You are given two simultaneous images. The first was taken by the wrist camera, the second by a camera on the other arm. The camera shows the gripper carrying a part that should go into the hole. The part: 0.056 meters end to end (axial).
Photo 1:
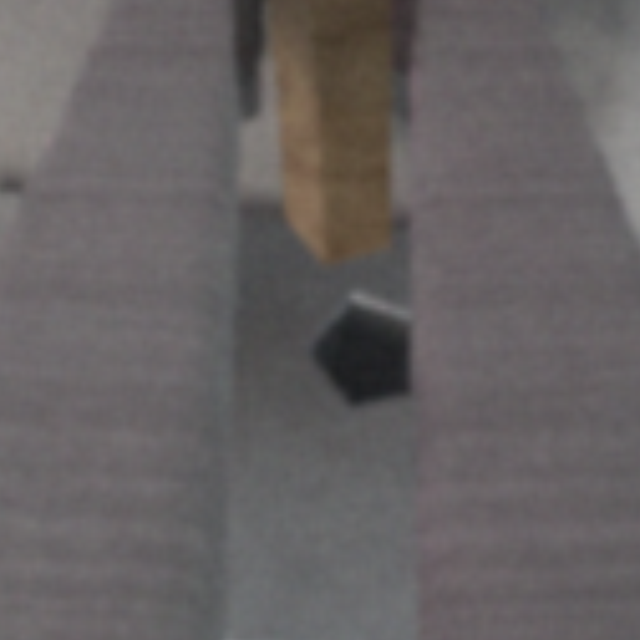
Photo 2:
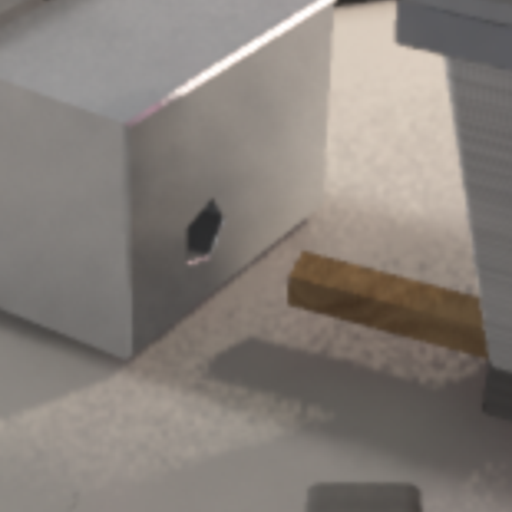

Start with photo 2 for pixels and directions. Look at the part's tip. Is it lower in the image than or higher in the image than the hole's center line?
lower
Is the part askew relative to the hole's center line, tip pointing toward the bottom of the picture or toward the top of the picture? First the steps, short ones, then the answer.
Tip at (297, 278)
30 mm back along its center line: (478, 326)
If it were straight, that would be at (466, 342)
The difference has a component of 18.8 px toward the top of the picture
At about 6.59 px/mm, that's 18.8 / 6.59 = 2.9 mm
Its tail end leans asin(2.9 / 30) = 6° that way, so its tip points toward the bottom of the picture
Answer: down
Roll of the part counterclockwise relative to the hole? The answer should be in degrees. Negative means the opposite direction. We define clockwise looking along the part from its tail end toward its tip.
0
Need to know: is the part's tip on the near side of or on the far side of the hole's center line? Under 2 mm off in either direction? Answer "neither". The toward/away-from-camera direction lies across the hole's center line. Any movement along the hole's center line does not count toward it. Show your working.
Photo 2: tip at (297, 278), hole at (204, 233)
Photo 1: tip at (343, 218), hole at (372, 352)
Let g be the gap along the axis, d the offset away from photo 2's camera, and s the offset downward in photo 2
s ≈ 1.5 mm
In photo 2 it looks 15.9 mm out along the axis: 0.88 g + 0.48 d = 15.9
In photo 1 it looks -6.0 mm across the axis (right is positive): -0.94 d + 0.33 s = -6.0
Solving: g = 14.3 mm, d = 6.9 mm
Answer: far side
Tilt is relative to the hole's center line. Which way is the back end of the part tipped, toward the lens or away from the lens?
Away from the lens
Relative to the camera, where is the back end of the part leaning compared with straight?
Away from the camera
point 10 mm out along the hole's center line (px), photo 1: (390, 303)
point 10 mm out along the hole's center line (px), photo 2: (259, 253)
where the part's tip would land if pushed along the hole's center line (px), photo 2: (220, 249)
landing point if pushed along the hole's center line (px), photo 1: (320, 292)
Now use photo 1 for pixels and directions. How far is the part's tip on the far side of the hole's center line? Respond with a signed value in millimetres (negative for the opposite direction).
3.9
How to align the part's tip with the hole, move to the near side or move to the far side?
near side
